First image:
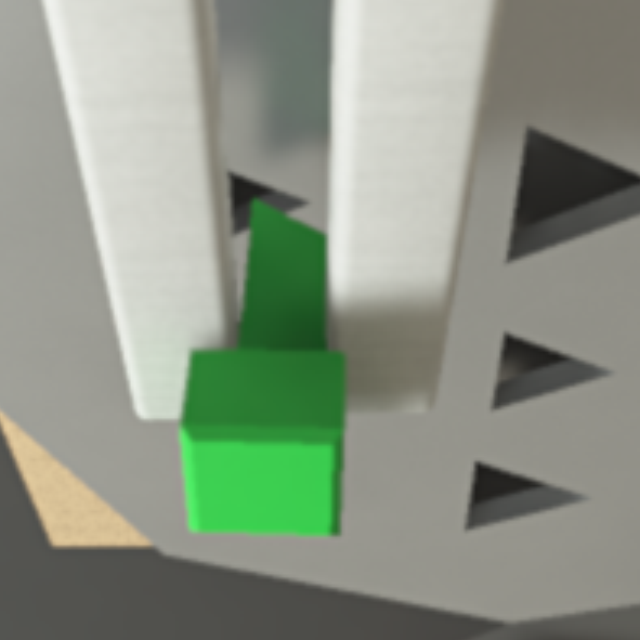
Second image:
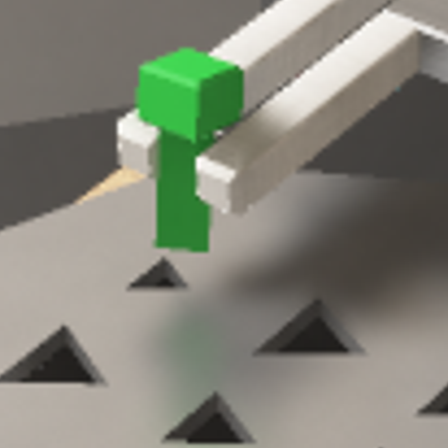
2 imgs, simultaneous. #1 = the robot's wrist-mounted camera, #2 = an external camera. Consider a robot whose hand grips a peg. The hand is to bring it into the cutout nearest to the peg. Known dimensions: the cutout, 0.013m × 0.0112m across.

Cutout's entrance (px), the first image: (246, 203)
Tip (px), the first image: (282, 238)
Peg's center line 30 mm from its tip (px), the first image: (266, 436)
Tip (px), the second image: (184, 243)
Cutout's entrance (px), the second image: (160, 277)
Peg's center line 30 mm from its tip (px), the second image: (190, 98)
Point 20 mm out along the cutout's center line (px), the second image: (152, 191)
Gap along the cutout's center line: 7.9 mm
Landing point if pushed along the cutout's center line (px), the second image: (187, 277)
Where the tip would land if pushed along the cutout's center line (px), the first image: (284, 185)
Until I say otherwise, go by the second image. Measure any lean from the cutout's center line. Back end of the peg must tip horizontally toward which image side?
Left
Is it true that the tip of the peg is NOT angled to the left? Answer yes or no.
no
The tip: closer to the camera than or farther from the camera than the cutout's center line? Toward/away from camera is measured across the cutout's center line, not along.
Closer
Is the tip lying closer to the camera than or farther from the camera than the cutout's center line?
Closer
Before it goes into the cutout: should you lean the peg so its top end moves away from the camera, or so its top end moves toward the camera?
toward
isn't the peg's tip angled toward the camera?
yes
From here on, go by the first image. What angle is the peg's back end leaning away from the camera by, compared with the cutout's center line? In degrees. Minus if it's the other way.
-11
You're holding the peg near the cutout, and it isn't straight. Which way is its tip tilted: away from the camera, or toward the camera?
away
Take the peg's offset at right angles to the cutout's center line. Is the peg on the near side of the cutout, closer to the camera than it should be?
Yes
